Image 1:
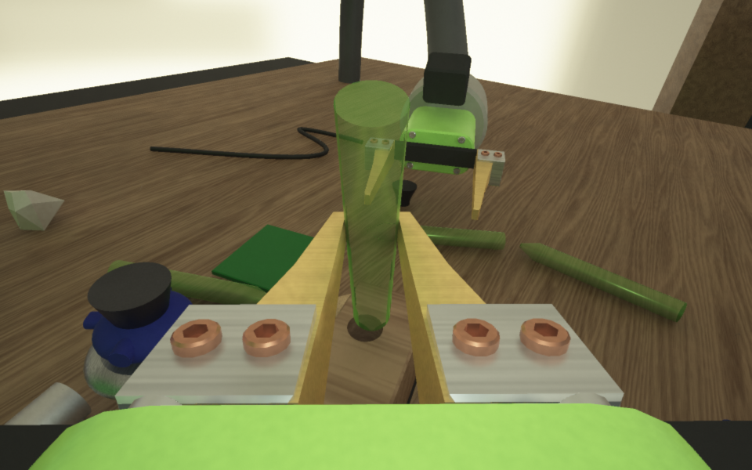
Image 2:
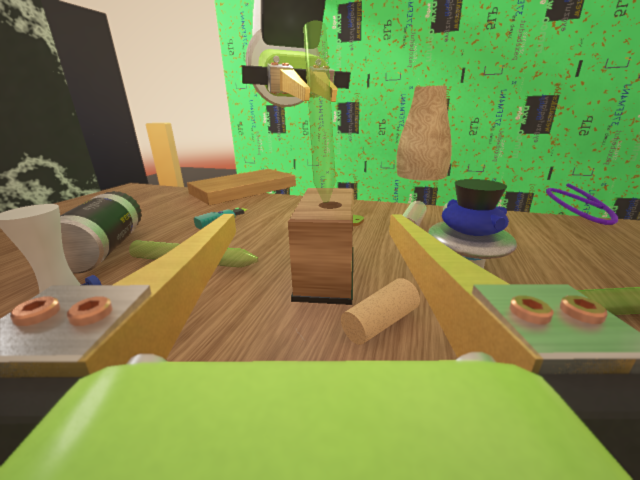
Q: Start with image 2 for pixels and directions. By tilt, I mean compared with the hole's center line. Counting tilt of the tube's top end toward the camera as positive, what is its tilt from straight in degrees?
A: -20.6°
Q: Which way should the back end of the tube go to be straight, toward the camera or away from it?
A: Toward the camera, by 20.6°.
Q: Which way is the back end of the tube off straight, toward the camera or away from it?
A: Away from the camera, by 20.6°.
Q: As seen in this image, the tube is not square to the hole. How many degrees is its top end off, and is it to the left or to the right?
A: 2.9 degrees, to the left
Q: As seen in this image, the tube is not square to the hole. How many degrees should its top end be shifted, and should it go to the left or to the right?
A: 2.9 degrees, to the right
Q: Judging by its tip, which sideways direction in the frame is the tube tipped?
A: Right
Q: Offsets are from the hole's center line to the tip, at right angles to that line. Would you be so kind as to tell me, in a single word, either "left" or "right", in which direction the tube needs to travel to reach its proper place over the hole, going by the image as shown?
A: right
